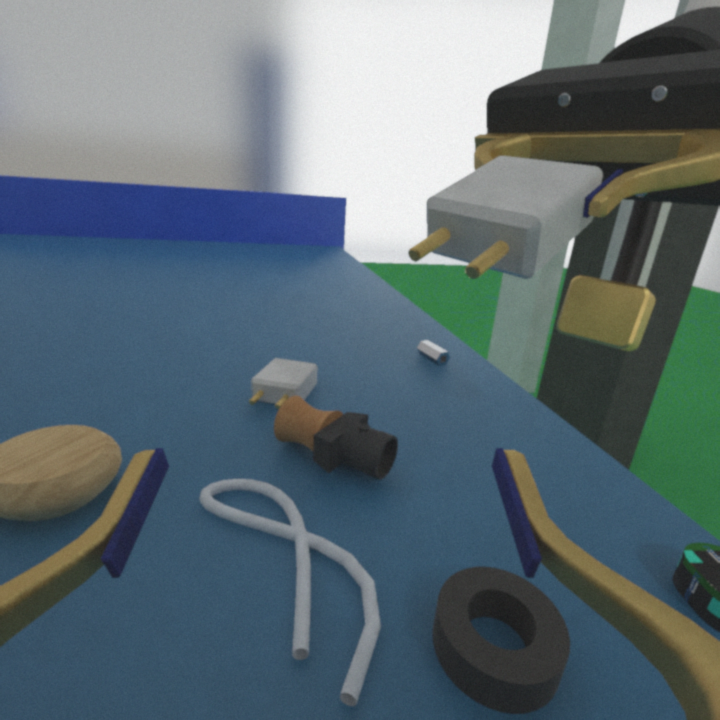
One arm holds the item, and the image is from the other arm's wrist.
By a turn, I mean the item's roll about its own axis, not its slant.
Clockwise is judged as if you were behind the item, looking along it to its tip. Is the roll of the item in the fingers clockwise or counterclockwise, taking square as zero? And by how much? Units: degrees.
Counterclockwise, 5°
